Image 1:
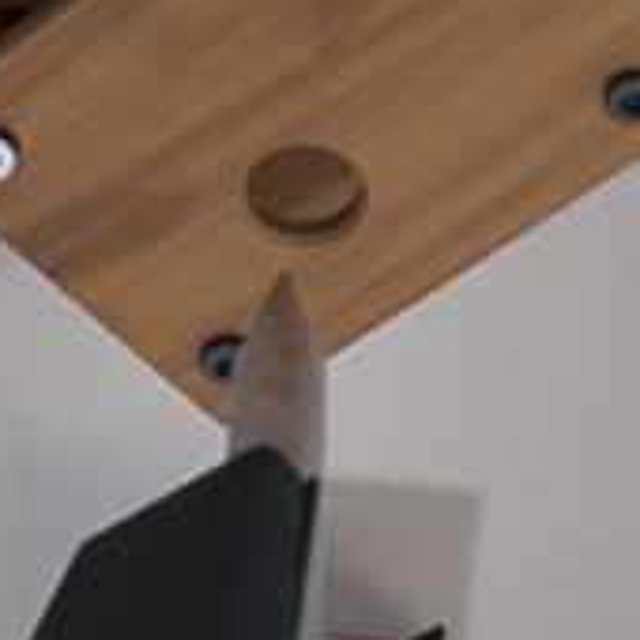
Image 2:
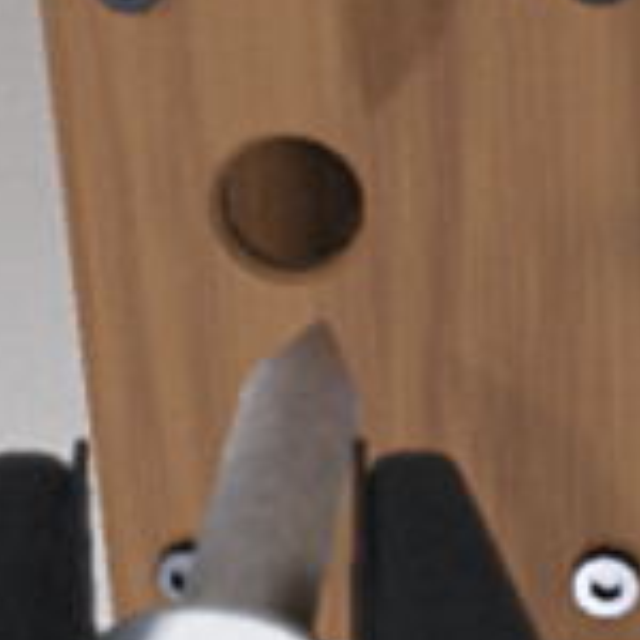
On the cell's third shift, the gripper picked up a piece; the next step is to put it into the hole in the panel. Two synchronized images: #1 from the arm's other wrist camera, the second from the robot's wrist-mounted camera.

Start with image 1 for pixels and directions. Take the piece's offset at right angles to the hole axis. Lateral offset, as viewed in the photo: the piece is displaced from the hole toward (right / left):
Left
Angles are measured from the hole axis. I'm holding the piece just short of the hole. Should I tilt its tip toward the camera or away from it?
Toward the camera.
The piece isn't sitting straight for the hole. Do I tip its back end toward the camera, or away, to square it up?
Away
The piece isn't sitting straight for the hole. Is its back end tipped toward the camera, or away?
Toward
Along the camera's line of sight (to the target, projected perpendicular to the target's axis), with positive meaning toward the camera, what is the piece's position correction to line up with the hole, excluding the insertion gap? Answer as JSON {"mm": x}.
{"mm": -3.8}
